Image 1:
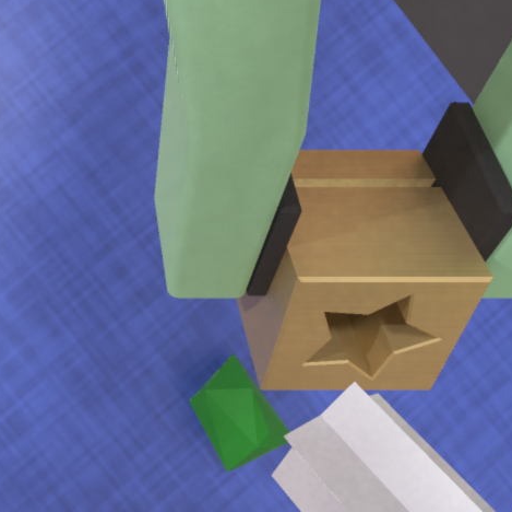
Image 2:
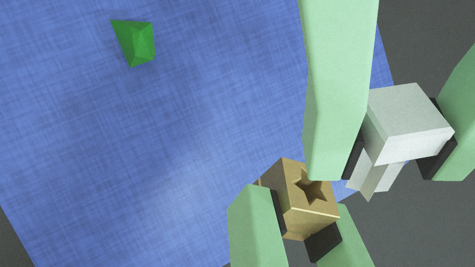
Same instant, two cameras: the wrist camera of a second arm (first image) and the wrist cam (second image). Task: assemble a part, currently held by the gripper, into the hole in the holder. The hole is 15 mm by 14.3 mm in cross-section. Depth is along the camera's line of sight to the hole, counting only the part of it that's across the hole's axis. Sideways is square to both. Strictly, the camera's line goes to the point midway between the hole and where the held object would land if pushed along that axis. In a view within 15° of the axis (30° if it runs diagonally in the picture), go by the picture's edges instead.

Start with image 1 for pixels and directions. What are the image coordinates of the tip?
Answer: (323, 427)
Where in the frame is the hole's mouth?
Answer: (369, 339)
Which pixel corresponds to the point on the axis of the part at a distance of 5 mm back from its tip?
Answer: (360, 468)
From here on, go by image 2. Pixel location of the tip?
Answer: (365, 183)
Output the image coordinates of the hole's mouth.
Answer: (311, 186)
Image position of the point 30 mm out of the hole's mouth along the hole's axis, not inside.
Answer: (373, 139)
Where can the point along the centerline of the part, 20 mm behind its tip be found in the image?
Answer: (384, 145)
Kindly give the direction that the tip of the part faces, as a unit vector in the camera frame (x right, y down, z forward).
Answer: [0.01, 0.65, 0.76]
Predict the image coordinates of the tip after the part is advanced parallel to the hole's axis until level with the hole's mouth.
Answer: (336, 202)
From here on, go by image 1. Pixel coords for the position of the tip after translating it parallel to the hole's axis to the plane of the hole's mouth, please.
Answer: (287, 315)
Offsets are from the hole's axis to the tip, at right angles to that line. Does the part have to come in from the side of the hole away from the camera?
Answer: No
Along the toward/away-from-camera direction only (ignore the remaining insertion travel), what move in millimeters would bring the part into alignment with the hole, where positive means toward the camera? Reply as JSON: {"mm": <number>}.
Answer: {"mm": -8.4}
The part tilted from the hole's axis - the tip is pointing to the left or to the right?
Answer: Left
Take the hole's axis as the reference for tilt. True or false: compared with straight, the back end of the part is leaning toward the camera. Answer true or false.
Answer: false
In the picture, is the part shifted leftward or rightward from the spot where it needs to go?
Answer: It's shifted leftward.
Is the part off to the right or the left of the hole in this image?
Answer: The left
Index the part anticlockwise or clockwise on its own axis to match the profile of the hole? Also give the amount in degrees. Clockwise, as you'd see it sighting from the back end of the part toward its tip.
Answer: 7 deg clockwise
